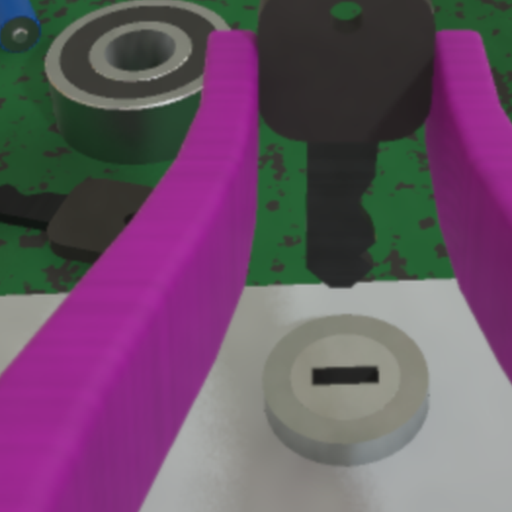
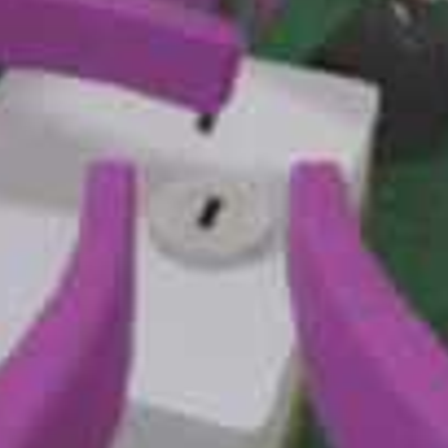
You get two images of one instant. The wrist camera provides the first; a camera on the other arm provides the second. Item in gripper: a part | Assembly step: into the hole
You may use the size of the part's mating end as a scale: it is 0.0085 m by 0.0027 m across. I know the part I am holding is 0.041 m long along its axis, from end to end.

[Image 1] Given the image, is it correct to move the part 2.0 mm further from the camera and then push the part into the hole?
No. Tilt the part's tail end 4 degrees to the left and 8 degrees nearer to the camera, pivoting on its tip. Then make that move, and push it straight in.
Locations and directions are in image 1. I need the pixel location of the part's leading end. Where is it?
(340, 281)
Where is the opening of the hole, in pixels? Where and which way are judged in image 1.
(345, 375)
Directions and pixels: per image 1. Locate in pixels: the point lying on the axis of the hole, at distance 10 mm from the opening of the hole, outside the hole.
(341, 321)
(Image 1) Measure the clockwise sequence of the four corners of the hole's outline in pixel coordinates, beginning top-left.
(311, 368), (378, 365), (379, 383), (311, 385)
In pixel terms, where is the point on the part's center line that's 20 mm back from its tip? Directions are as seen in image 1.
(343, 141)
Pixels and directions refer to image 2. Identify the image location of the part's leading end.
(205, 129)
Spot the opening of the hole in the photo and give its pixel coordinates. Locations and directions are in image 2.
(210, 212)
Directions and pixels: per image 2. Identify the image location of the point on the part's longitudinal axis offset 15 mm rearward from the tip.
(220, 65)
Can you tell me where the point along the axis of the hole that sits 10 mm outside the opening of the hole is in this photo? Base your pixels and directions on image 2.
(213, 170)
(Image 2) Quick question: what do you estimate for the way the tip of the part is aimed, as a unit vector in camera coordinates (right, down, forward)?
[-0.14, 0.72, 0.68]
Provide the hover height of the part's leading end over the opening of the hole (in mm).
18.9
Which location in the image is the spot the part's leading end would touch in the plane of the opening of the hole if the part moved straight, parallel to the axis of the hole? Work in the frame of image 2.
(199, 210)
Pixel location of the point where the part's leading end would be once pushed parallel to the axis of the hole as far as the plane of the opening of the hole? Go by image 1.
(346, 387)
